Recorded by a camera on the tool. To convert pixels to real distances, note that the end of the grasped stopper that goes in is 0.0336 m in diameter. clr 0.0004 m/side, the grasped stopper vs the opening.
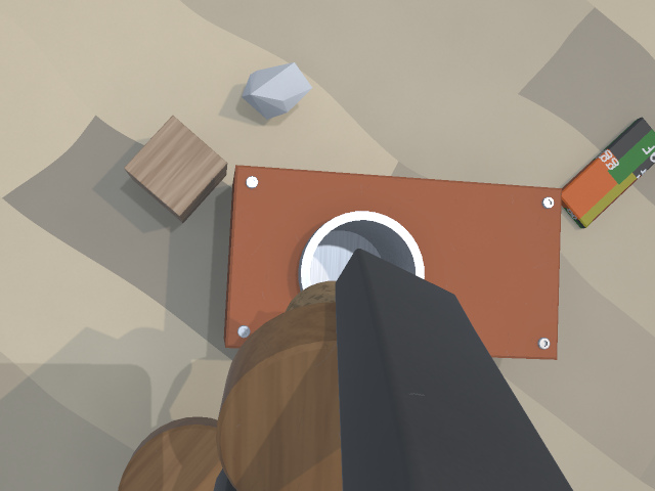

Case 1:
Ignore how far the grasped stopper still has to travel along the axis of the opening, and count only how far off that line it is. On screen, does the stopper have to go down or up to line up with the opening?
Up

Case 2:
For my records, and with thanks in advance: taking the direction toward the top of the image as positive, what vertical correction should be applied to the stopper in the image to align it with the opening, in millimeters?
+14.0 mm

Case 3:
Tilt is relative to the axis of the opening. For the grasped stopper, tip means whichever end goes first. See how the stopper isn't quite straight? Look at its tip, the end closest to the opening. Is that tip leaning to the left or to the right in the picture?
Right

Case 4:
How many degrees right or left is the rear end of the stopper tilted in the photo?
8° left.

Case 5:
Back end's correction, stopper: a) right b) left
a

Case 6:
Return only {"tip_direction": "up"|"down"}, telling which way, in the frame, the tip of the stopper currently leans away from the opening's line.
{"tip_direction": "up"}

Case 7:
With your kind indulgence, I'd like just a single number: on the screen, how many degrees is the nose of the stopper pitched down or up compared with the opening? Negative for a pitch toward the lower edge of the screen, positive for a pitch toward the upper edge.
+28°

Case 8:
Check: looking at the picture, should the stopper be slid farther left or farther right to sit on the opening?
Farther right

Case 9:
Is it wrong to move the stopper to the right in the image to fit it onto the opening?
No

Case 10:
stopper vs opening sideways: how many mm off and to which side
17.1 mm, left
